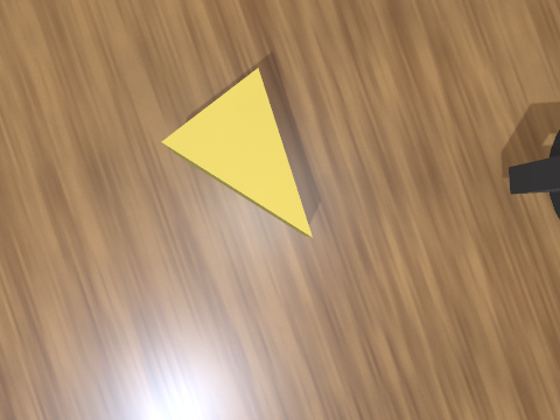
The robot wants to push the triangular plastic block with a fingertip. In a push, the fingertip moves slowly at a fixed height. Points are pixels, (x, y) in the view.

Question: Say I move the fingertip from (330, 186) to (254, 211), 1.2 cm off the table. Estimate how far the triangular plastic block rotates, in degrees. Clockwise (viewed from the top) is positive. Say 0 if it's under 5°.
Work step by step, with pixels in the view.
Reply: In the view, it goes mostly left.
The center of mass is at (245, 154).
The push's line passes below the center of mass.
Pushing left, below the center of mass, turns it clockwise.
Answer: 36
